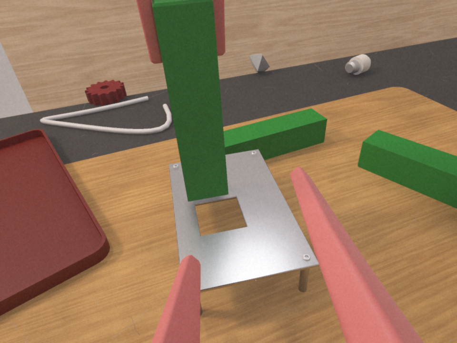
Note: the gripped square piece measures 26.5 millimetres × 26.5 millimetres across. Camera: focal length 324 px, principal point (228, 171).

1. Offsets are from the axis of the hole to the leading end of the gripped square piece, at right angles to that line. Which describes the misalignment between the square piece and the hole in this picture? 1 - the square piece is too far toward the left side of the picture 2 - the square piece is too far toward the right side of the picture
1

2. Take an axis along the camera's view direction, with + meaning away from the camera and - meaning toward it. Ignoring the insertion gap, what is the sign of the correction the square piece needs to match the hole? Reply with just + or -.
-

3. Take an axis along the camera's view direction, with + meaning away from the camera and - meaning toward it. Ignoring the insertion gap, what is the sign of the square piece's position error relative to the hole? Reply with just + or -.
+
